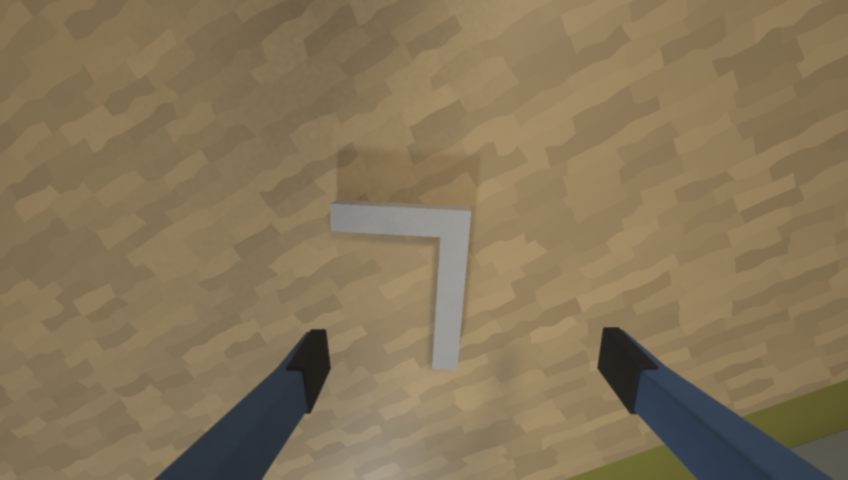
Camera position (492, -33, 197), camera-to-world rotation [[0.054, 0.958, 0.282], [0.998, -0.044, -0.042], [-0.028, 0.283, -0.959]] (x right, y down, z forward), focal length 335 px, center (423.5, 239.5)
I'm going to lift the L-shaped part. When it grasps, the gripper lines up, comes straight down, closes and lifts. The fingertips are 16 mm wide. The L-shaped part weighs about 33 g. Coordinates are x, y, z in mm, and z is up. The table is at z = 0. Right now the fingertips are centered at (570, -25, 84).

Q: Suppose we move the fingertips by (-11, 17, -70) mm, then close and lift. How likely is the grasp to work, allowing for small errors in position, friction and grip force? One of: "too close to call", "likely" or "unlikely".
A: too close to call
